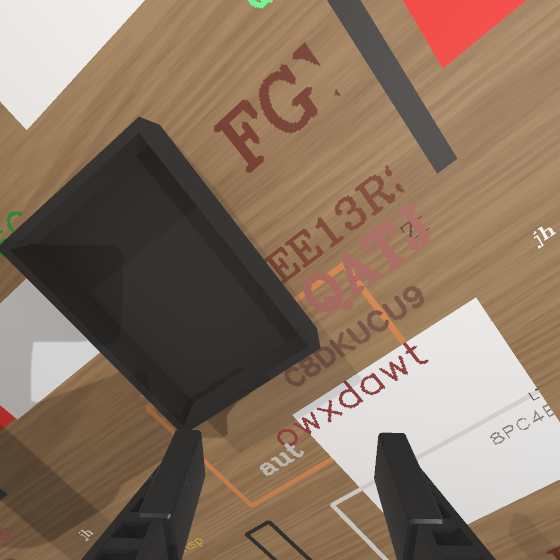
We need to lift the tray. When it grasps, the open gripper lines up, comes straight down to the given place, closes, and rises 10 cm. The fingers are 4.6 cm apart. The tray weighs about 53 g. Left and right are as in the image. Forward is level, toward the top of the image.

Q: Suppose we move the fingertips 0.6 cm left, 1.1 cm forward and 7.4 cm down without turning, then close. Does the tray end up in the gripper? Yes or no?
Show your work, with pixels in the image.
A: Open fingertips: (228, 310) and (325, 310)
Their height above the table: 1.2 cm
Way in: clear.
The fingers overlap it by 0.9 cm from their tips.
Width at the pads: 1.4 cm
Once gripped, the pads press on it head-on.
Weight: about 53 g
Center of mass: (175, 289), 5.7 cm horizontally from the middle of where it's gripped
The pads can hold that.
Answer: Yes
